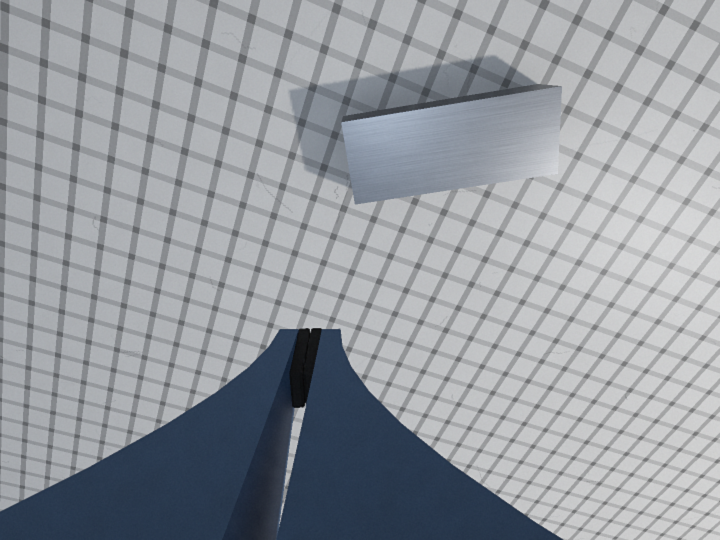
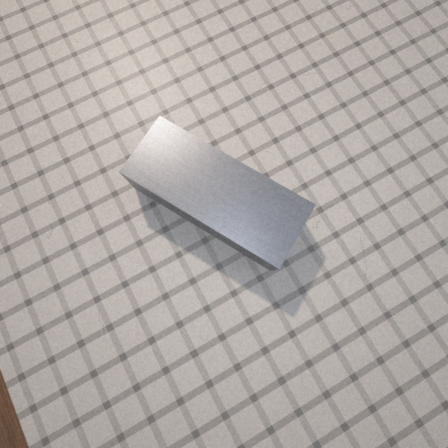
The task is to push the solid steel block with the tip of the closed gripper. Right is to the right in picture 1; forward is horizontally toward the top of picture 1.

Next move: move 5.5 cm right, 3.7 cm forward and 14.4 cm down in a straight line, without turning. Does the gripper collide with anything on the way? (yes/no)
yes
